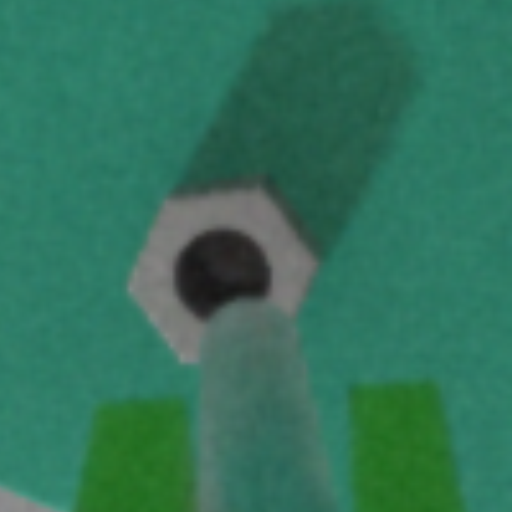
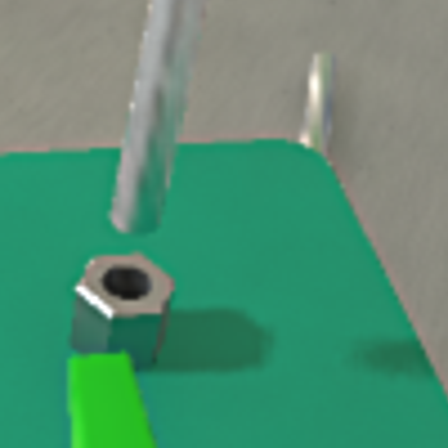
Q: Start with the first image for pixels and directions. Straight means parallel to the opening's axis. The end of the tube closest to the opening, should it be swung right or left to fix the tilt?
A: It should be swung right.
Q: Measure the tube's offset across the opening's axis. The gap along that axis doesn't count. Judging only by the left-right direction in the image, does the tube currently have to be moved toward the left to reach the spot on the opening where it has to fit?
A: Yes
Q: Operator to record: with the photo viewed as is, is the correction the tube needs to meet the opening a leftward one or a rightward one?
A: Leftward
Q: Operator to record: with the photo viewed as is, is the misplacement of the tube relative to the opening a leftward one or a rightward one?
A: Rightward
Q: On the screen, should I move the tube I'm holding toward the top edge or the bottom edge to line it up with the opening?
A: top
